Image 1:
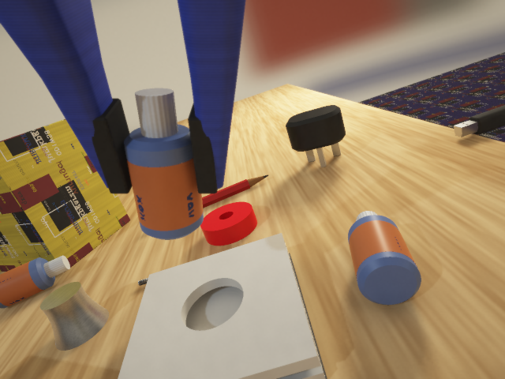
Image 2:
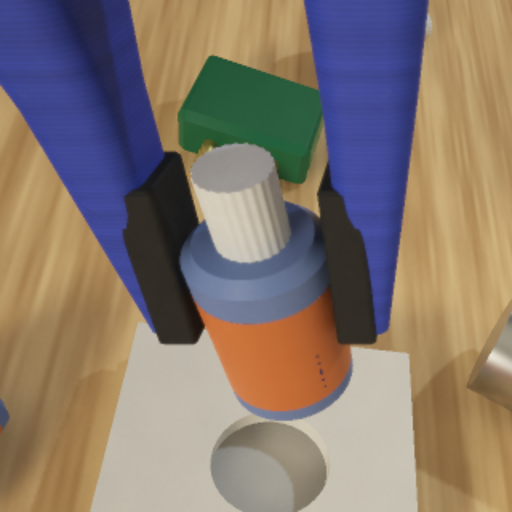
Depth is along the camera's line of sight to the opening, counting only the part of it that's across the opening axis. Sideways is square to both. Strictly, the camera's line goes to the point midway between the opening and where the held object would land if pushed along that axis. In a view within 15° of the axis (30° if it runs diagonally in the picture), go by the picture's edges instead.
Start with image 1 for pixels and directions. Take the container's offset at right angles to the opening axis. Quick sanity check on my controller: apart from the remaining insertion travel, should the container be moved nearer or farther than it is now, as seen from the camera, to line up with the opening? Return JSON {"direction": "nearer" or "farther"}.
{"direction": "nearer"}

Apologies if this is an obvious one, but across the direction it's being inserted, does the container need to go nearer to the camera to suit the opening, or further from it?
nearer

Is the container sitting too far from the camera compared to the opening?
Yes

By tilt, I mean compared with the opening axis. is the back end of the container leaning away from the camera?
no

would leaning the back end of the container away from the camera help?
yes

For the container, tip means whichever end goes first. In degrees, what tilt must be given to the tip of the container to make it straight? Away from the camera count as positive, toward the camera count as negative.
-9°

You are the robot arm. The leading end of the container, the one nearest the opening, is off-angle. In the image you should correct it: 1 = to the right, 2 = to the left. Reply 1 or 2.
1

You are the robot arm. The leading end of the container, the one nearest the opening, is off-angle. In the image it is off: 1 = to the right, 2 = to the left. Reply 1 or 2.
2
